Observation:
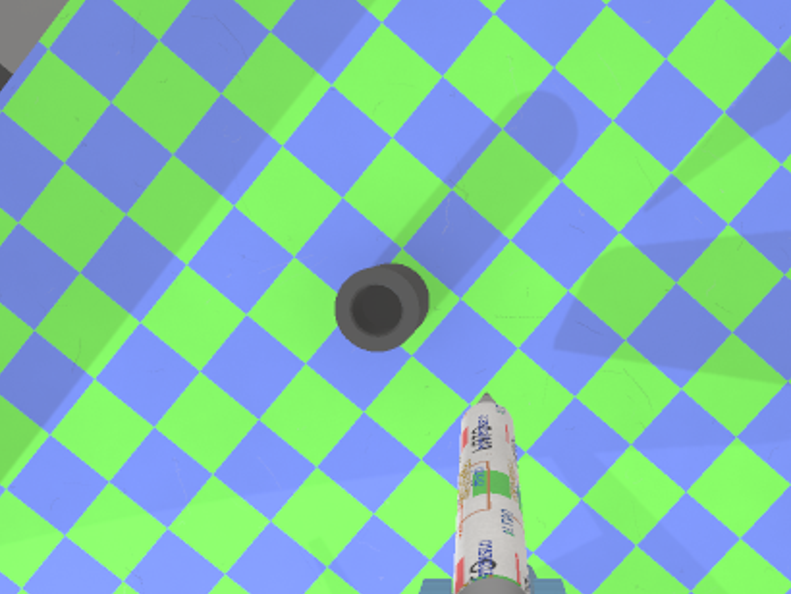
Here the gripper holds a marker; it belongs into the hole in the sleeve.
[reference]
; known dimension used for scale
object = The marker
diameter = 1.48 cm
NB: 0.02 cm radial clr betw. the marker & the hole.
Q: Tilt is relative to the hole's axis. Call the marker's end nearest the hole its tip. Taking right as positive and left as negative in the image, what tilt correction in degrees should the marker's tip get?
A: 2°

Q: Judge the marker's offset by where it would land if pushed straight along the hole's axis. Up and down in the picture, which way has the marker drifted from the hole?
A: Down

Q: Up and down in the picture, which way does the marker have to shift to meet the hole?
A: Up

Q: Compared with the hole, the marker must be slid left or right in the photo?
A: Left

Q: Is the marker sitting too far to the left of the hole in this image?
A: No

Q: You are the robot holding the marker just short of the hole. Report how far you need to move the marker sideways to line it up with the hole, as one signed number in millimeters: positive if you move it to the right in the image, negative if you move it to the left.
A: -33.6 mm

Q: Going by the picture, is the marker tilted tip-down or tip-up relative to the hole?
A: tip-up
